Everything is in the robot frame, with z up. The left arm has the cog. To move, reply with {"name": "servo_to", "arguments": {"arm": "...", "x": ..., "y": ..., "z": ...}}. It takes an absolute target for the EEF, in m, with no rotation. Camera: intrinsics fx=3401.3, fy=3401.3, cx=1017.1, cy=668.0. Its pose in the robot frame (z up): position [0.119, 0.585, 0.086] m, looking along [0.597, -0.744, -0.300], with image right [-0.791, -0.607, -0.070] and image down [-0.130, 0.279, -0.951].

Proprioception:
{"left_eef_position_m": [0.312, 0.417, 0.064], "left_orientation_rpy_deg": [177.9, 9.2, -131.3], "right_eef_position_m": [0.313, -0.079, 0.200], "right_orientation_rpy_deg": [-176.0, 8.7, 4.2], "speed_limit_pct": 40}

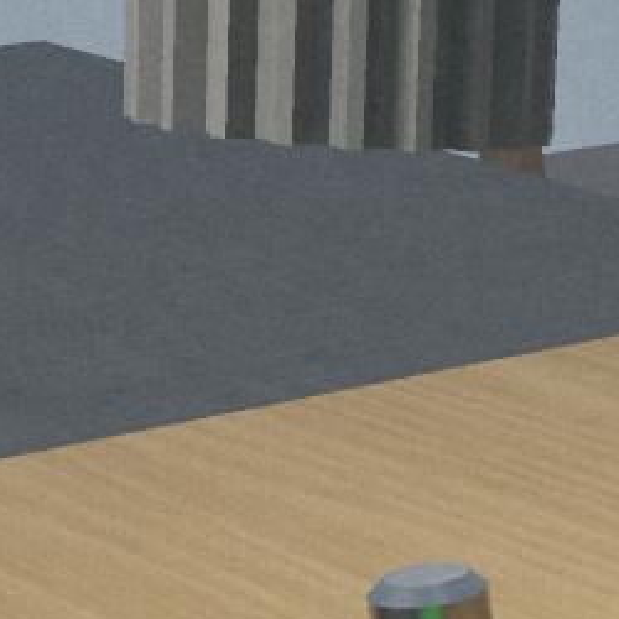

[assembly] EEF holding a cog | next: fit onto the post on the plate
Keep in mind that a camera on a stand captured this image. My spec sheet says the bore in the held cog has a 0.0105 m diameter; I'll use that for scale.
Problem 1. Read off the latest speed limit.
40%
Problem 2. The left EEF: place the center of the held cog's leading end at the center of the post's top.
{"name": "servo_to", "arguments": {"arm": "left", "x": 0.303, "y": 0.423, "z": 0.032}}
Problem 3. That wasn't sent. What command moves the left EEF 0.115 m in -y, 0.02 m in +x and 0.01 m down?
{"name": "servo_to", "arguments": {"arm": "left", "x": 0.332, "y": 0.302, "z": 0.054}}
